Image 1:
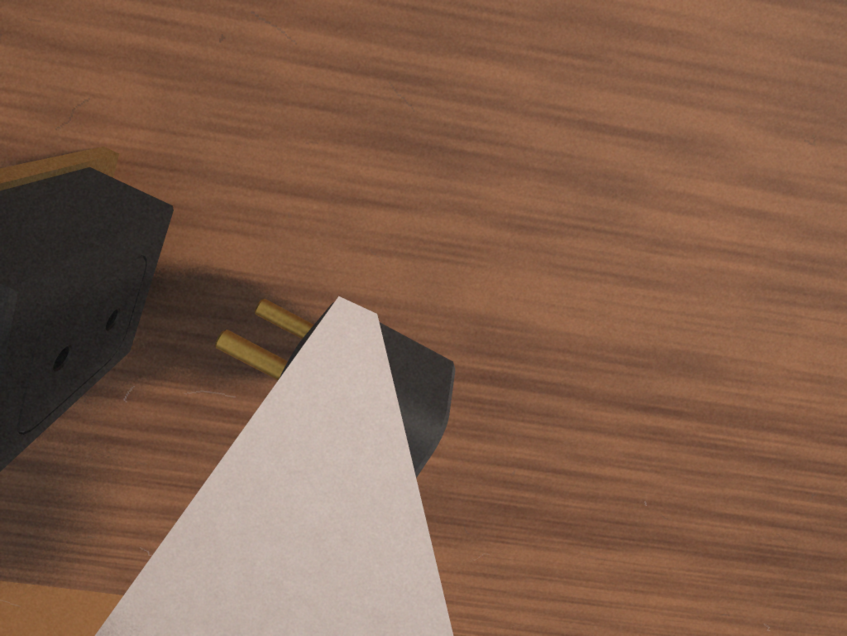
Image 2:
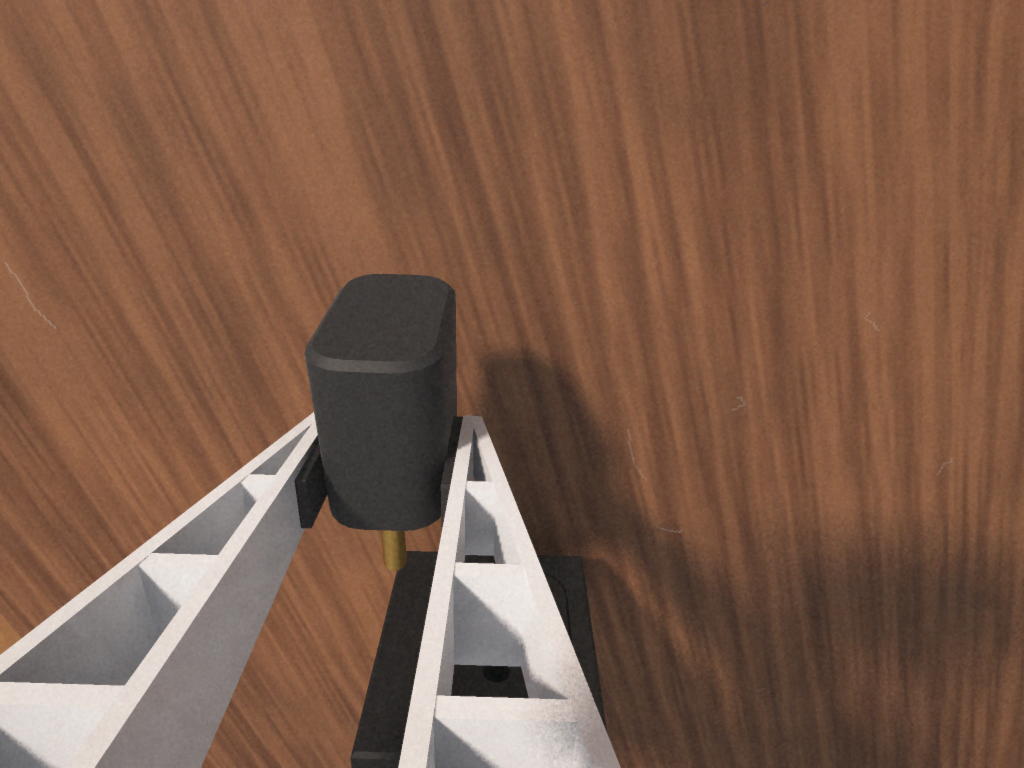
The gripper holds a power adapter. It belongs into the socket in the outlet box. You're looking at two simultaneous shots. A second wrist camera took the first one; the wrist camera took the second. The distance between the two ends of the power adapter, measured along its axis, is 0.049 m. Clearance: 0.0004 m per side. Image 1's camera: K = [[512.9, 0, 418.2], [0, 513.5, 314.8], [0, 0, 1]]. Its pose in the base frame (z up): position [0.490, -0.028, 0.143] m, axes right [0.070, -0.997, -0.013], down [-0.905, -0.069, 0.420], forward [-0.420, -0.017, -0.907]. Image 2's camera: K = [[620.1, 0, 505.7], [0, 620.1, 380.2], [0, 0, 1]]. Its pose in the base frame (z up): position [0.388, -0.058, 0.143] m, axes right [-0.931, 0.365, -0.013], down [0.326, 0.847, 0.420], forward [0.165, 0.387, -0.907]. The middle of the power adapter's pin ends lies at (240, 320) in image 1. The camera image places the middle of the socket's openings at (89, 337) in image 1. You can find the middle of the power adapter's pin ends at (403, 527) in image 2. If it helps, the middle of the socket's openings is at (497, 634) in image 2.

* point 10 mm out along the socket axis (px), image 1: (133, 355)
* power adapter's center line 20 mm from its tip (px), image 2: (397, 450)
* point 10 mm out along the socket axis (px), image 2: (498, 600)
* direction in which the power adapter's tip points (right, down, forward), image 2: [-0.03, 0.85, 0.53]
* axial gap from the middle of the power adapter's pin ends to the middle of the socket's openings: 29.1 mm
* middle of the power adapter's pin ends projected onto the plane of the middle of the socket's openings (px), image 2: (408, 631)
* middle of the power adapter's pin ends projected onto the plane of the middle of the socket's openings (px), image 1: (109, 263)

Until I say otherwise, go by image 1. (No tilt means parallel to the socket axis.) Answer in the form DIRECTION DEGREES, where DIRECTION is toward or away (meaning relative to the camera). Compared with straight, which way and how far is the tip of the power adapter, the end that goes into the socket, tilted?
away 5.9

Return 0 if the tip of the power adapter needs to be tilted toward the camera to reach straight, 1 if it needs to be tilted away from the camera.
0

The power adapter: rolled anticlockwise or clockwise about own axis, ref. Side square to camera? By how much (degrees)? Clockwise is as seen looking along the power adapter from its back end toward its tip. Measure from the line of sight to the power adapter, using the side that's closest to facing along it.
anticlockwise, 32.0 deg

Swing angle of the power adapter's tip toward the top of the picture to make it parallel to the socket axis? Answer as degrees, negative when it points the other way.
-4.6

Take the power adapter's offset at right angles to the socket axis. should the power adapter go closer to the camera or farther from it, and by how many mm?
farther from the camera, 11.5 mm

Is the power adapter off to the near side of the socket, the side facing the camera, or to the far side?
near

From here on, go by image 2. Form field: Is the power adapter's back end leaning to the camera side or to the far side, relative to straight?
The back end leans 7.4° to the camera side.

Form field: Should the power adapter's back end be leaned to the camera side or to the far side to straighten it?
The back end should be leaned 7.4° to the far side.
